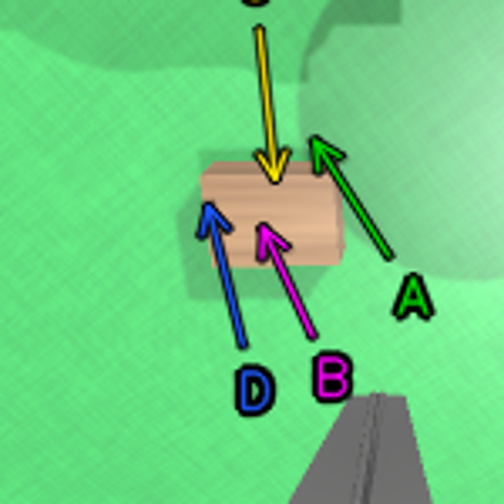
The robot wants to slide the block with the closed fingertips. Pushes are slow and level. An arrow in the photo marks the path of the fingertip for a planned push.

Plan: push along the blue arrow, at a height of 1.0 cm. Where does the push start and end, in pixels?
From [243, 345] to [208, 206]

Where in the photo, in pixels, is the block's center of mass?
[276, 213]

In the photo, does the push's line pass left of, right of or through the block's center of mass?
Left of it

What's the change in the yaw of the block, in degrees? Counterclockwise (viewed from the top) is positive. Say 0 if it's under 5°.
-41
